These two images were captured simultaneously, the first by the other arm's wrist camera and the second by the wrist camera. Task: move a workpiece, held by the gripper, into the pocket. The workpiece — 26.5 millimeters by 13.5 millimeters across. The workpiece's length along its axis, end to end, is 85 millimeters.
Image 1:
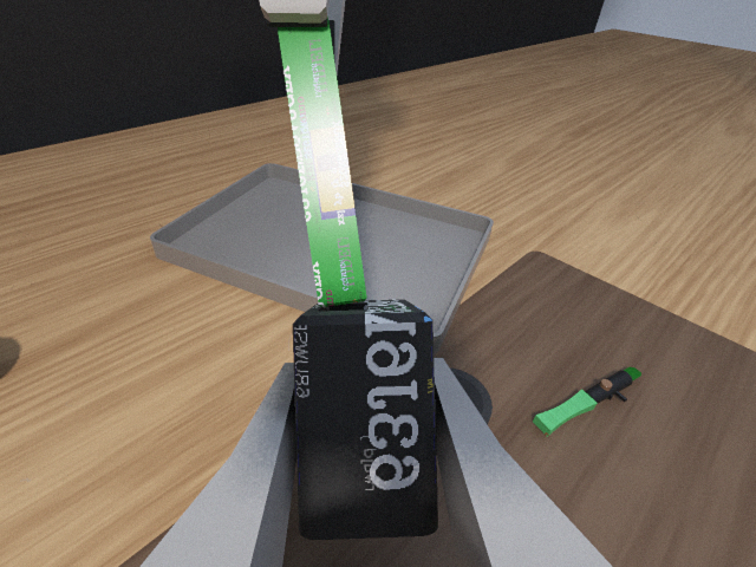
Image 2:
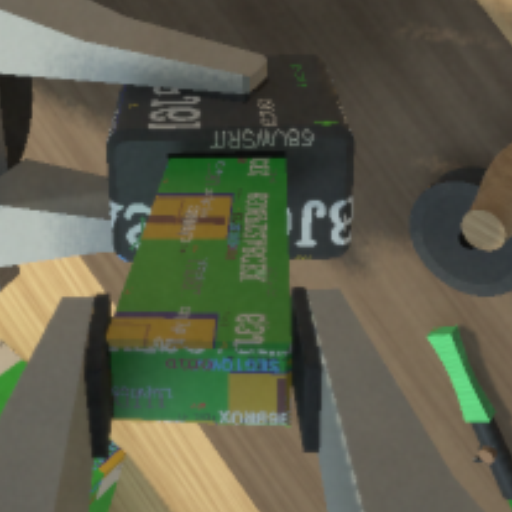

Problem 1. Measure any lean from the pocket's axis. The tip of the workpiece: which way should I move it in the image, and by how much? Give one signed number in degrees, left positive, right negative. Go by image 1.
6°
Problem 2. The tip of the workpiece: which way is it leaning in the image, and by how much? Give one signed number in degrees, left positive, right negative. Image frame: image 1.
-6°
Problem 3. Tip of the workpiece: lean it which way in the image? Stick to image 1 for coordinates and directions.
Left
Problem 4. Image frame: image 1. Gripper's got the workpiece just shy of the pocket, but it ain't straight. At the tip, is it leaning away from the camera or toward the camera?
Away
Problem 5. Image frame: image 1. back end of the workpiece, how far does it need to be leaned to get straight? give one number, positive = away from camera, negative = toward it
+4°
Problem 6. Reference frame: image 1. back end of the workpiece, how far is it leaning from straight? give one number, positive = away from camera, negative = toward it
-4°
